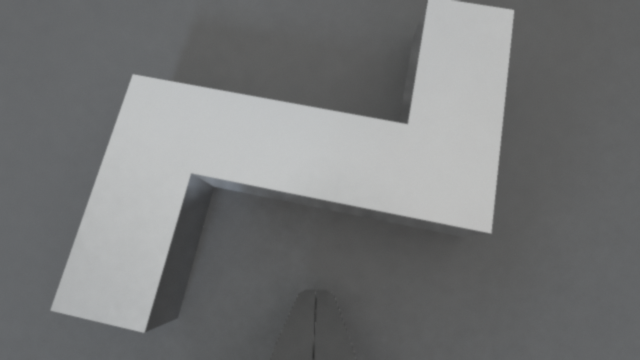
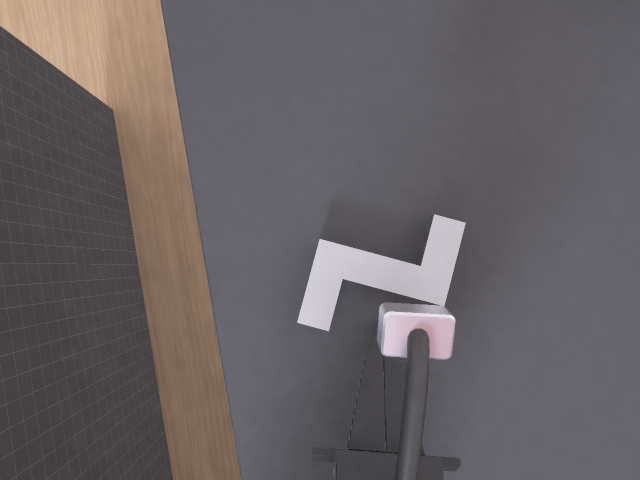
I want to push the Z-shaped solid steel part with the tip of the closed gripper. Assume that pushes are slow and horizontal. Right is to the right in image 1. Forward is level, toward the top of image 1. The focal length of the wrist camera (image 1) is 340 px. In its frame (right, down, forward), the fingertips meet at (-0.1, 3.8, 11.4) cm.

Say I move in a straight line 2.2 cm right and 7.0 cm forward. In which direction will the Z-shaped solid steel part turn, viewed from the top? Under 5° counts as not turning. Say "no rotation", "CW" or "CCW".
CCW
